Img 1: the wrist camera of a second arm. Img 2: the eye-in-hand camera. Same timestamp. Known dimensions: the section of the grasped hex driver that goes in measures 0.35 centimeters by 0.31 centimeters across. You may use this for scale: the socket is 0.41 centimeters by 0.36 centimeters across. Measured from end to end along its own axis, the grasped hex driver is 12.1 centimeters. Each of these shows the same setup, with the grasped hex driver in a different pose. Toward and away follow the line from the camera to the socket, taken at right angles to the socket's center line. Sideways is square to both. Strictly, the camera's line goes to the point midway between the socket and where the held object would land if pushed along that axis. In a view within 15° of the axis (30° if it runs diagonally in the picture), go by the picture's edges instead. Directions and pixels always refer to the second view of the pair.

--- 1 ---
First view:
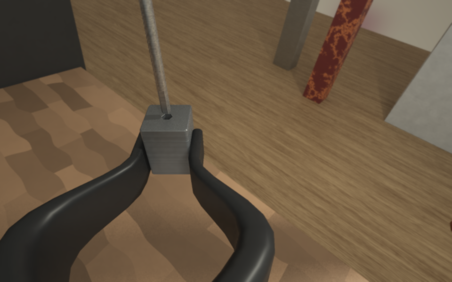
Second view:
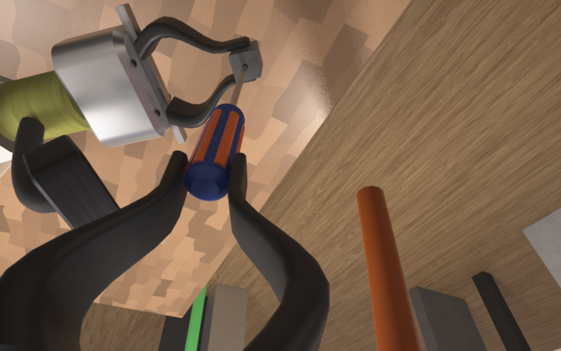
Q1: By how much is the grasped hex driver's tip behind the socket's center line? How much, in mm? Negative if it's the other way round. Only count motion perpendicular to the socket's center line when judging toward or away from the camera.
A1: 0.0

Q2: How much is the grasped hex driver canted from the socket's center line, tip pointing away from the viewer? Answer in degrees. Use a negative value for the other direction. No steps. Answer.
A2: 0

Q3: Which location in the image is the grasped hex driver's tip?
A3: [244, 68]

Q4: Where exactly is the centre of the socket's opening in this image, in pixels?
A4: [244, 66]

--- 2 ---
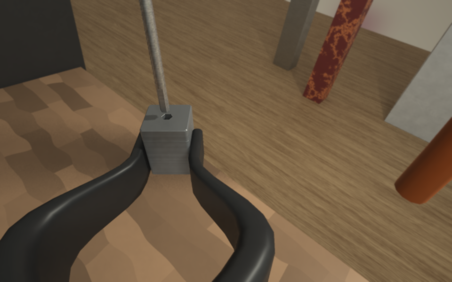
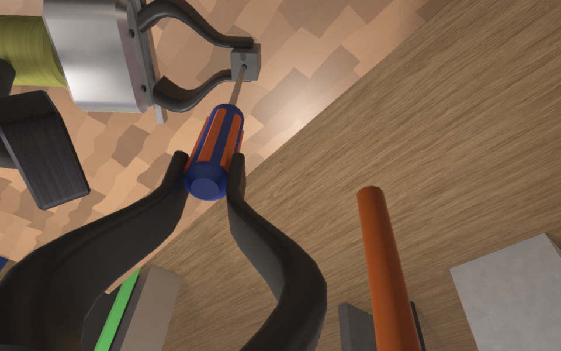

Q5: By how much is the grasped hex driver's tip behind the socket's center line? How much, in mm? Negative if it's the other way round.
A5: -0.2

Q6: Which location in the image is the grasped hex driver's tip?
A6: [243, 68]

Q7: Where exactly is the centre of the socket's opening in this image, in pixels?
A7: [244, 67]

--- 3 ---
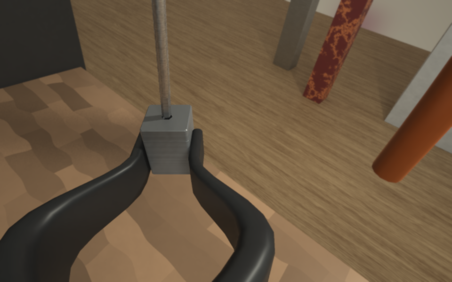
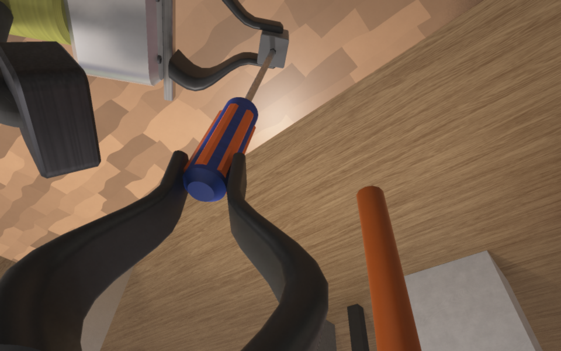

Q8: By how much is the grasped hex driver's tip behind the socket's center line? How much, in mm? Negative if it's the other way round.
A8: 0.0

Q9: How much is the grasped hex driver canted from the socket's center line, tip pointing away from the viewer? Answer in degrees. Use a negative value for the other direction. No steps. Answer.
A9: -7

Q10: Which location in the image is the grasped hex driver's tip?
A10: [272, 52]

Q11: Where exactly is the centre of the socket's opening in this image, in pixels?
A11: [272, 51]
